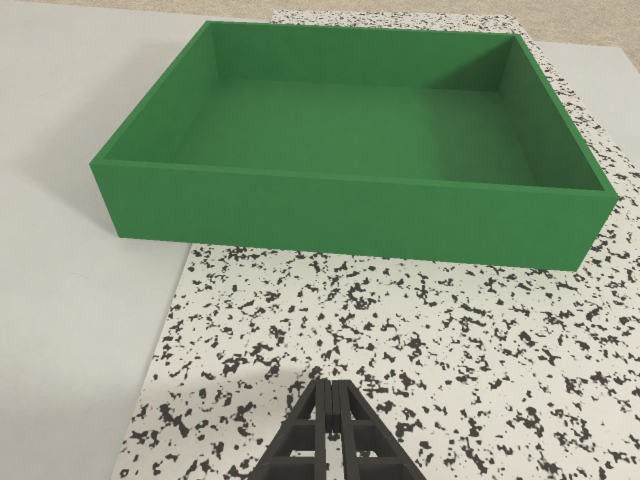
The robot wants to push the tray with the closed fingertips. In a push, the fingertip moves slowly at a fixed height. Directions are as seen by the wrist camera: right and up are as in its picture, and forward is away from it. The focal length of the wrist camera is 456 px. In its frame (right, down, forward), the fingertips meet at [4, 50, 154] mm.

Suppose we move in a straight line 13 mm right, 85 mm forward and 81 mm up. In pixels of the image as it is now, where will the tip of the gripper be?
[351, 181]

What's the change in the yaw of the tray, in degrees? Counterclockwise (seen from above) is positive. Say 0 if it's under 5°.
0

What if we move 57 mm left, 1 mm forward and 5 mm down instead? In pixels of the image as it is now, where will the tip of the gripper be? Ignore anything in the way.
[163, 401]

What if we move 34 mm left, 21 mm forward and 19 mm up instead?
[240, 322]
